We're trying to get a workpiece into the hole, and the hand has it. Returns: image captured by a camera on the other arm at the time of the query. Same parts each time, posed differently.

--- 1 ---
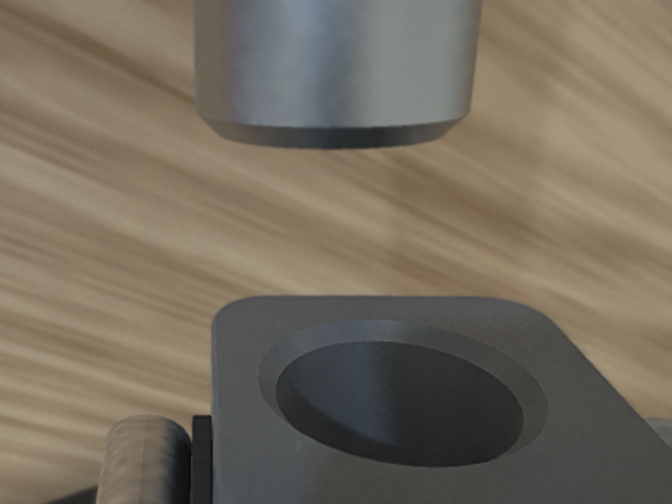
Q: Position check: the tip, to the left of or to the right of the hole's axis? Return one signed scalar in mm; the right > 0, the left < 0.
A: -9.6
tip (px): (328, 132)
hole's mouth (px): (398, 381)
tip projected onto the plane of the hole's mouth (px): (308, 379)
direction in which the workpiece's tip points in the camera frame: [0.02, 0.92, 0.39]

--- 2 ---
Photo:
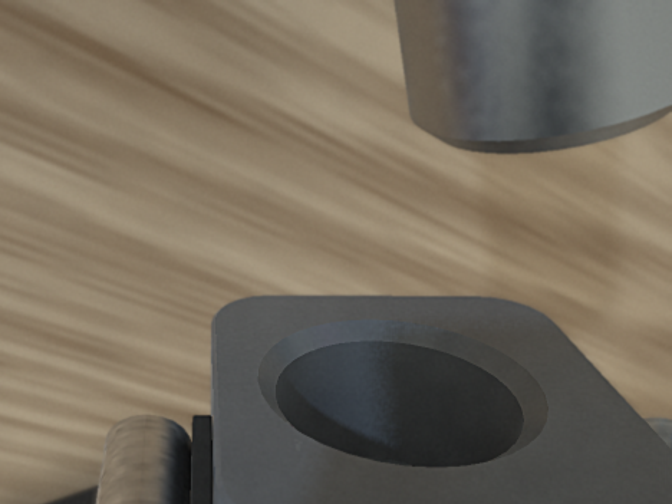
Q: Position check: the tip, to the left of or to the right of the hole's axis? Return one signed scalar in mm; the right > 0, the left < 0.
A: +9.7
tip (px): (551, 107)
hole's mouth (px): (398, 381)
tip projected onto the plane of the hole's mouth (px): (492, 383)
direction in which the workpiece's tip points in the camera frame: [0.27, 0.82, 0.51]

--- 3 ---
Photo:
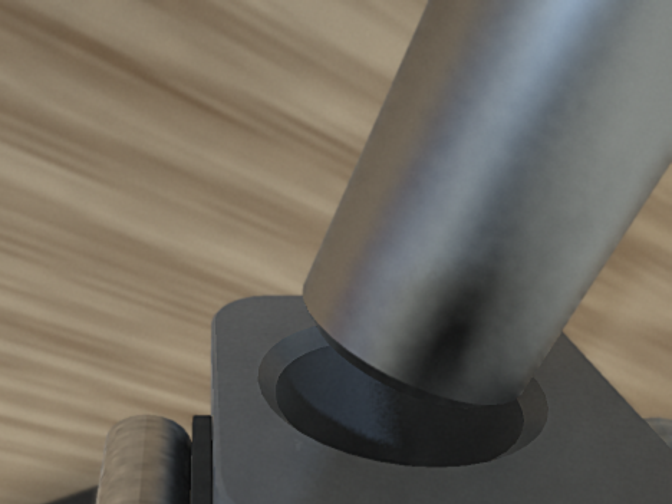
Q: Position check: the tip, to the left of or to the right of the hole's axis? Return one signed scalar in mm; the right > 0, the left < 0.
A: 0.0
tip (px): (403, 346)
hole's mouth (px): (398, 381)
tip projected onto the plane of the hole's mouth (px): (398, 383)
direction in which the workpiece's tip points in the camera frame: [-0.32, 0.82, 0.48]

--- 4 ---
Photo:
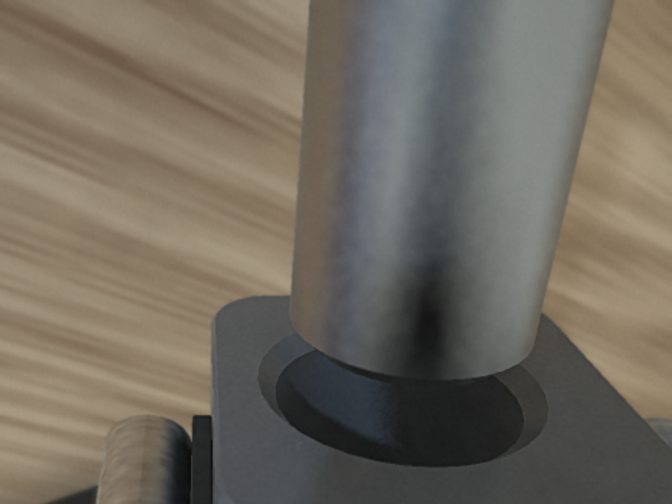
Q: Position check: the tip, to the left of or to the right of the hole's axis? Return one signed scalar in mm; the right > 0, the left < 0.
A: +0.1
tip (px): (405, 336)
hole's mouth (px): (398, 381)
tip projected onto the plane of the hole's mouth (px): (398, 383)
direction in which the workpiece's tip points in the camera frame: [-0.01, 0.88, 0.47]

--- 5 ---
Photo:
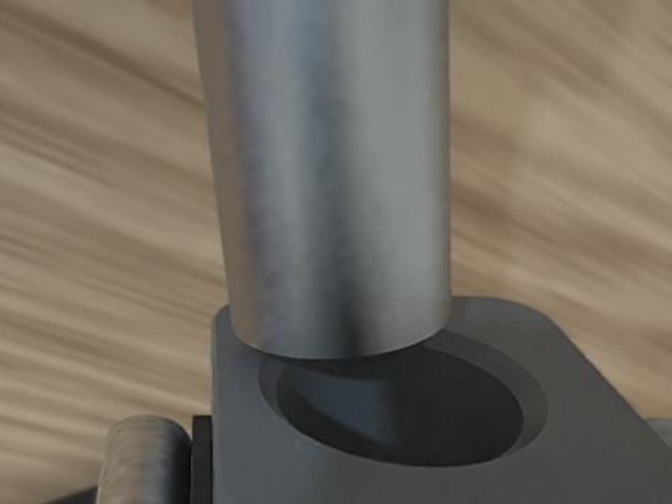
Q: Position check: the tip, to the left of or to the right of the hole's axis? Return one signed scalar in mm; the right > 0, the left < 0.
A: -7.0
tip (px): (339, 329)
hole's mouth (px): (398, 381)
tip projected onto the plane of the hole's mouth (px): (337, 349)
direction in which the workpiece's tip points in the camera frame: [0.13, 0.91, 0.39]

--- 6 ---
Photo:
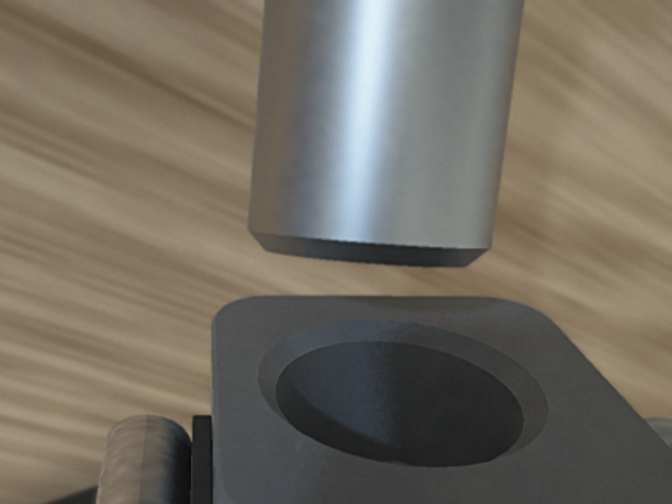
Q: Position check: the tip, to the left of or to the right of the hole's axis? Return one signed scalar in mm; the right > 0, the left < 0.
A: -5.2
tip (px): (363, 257)
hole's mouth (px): (398, 381)
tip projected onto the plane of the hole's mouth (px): (351, 369)
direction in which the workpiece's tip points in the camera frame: [-0.07, 0.98, 0.18]
